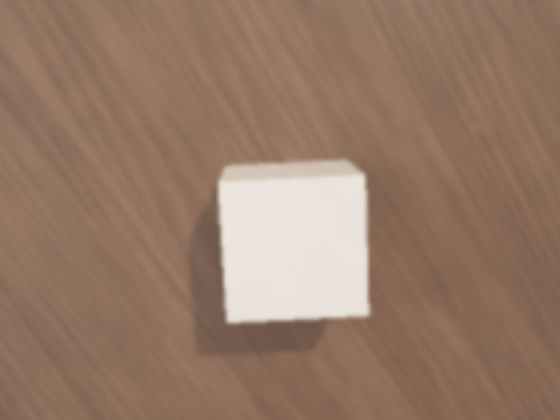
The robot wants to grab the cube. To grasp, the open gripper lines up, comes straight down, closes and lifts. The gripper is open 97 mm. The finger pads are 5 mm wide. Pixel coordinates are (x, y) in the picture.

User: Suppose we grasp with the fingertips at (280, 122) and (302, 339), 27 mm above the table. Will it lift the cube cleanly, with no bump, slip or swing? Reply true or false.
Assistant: true
